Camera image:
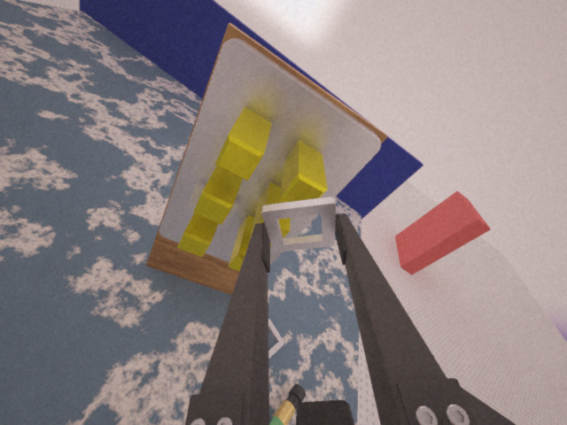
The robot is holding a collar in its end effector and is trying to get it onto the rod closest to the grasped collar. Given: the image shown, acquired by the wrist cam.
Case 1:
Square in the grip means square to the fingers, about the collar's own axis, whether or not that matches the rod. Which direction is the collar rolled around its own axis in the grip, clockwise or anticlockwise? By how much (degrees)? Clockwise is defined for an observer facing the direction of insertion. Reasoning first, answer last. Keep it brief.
Across its leading end, its midline runs from [268, 227] to [333, 220]
Square in the fingers, that would run from [268, 227] to [333, 220]
So it's rolled about 0°
=> 0°
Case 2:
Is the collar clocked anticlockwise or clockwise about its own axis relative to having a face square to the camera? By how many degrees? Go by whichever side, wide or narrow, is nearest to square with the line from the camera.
1° anticlockwise
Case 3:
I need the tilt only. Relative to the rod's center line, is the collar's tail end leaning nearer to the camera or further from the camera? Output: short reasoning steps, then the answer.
Leading end at [300, 223]
10 mm back along its center line: [302, 237]
If it were straight, that would be at [300, 235]
The difference has a component of 1.4 px further from the camera
At about 1.21 px/mm, that's 1.4 / 1.21 = 1.2 mm
Its tail end leans asin(1.2 / 10) = 7° that way, so its leading end points nearer to the camera
=> further
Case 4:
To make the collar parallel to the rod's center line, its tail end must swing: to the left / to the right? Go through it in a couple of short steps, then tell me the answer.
Leading end at [300, 223]
10 mm back along its center line: [302, 237]
If it were straight, that would be at [300, 235]
The difference has a component of 1.5 px to the right
At about 1.75 px/mm, that's 1.5 / 1.75 = 0.9 mm
Its tail end leans asin(0.9 / 10) = 5° that way, so its leading end points to the left
=> left
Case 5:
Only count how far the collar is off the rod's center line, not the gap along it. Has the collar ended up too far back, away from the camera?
Yes
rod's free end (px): [303, 195]
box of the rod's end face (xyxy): [284, 179, 323, 210]
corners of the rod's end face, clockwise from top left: [299, 179], [323, 192], [307, 210], [284, 198]
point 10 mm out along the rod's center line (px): [303, 205]
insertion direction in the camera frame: [0.06, -0.65, 0.76]
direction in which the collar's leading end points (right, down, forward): [-0.04, -0.73, 0.68]
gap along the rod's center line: 13.1 mm
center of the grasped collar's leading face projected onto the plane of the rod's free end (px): [300, 209]
